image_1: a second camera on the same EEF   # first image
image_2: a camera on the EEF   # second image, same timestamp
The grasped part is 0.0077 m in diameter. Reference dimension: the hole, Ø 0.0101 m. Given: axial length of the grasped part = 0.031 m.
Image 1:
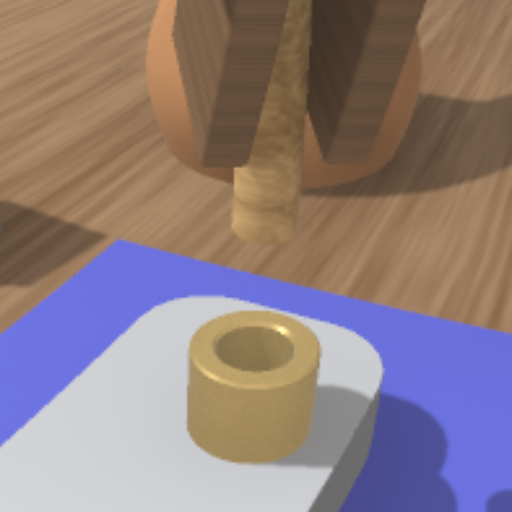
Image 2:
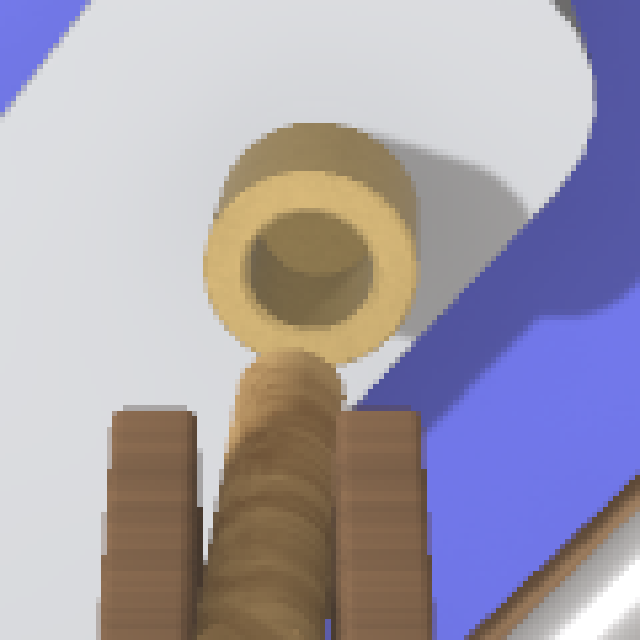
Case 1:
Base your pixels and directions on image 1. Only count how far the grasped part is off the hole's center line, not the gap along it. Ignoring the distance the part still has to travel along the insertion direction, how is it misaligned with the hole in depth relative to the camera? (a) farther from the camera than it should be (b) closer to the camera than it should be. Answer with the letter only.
b
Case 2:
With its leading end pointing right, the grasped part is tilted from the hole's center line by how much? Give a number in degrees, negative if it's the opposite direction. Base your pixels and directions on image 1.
-1
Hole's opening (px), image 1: (255, 345)
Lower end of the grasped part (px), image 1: (264, 226)
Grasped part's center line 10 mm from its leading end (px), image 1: (269, 150)
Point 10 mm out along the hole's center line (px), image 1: (259, 279)
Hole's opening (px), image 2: (310, 273)
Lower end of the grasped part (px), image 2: (291, 396)
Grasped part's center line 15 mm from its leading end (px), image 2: (275, 515)
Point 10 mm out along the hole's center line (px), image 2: (301, 325)
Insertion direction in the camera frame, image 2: [0.08, -0.56, 0.83]
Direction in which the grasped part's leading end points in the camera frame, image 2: [0.08, -0.62, 0.78]
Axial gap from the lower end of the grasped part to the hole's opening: 18.4 mm
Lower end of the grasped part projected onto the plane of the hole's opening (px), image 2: (307, 294)
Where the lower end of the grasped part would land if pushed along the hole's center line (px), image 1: (256, 353)
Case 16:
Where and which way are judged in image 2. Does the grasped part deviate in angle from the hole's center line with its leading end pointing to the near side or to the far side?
Near side
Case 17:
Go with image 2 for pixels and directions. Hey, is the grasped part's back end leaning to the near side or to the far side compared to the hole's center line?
Far side
